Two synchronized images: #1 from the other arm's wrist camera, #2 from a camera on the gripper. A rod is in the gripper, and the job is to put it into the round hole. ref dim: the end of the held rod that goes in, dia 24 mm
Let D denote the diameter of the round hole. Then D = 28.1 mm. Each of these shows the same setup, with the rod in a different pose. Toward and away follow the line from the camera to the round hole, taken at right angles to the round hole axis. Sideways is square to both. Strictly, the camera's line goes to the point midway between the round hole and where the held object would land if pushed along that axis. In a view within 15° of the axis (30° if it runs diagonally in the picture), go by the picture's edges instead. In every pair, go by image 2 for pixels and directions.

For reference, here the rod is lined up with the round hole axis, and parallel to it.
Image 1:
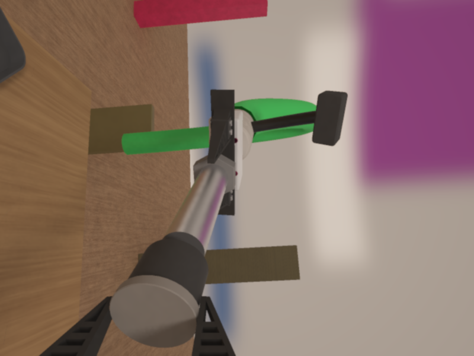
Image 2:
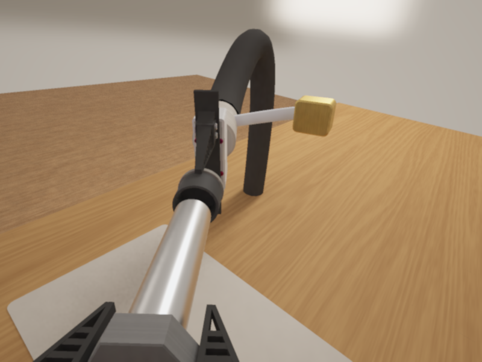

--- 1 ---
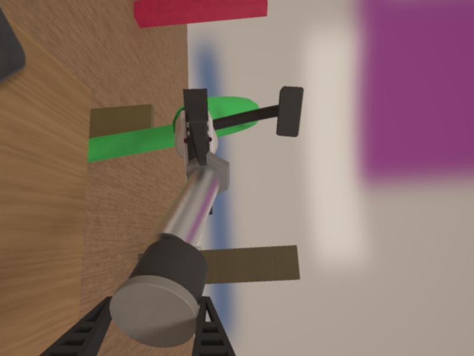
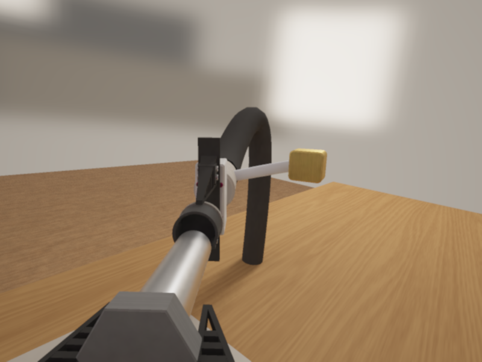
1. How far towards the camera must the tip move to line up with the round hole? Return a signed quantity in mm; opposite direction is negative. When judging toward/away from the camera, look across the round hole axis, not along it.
5.7
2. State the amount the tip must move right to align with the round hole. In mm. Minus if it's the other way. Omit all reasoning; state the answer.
-3.4
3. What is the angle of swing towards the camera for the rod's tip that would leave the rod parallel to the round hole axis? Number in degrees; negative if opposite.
1
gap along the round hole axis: 9.2 mm

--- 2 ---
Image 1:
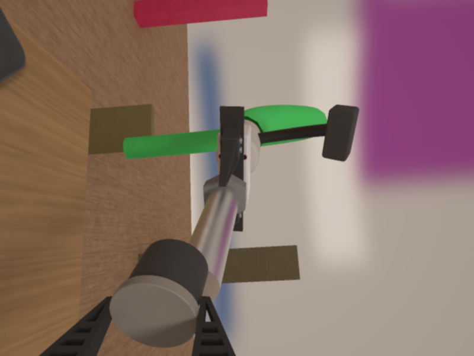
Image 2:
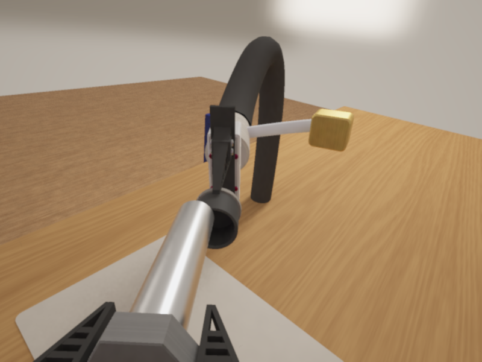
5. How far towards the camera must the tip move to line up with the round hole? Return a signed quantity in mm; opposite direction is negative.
-6.3
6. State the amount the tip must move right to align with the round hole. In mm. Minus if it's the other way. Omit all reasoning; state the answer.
13.5
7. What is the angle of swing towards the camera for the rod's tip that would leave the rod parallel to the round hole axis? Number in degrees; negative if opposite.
0
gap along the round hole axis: 0.3 mm

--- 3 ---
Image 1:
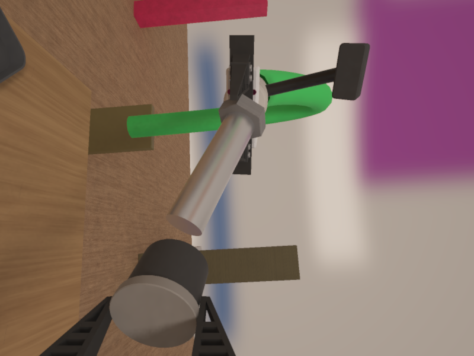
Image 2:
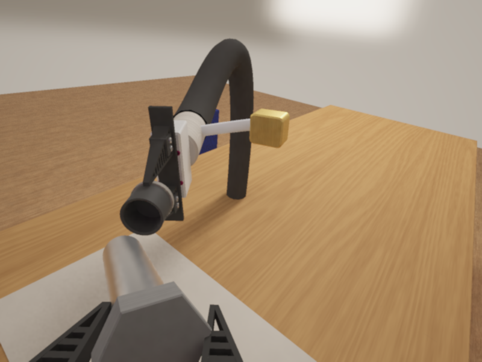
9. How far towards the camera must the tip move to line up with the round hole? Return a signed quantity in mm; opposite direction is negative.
5.3
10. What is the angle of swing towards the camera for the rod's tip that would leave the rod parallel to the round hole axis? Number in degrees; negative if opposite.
31
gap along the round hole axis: 35.0 mm
